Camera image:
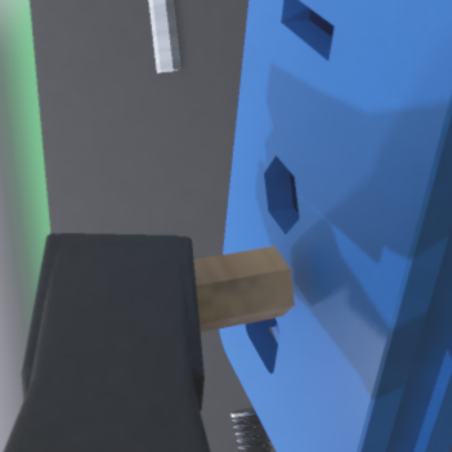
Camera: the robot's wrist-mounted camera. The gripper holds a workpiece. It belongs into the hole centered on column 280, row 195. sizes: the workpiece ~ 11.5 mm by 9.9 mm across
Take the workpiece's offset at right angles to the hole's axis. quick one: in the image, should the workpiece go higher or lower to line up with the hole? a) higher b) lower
a
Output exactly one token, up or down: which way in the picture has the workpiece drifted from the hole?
down
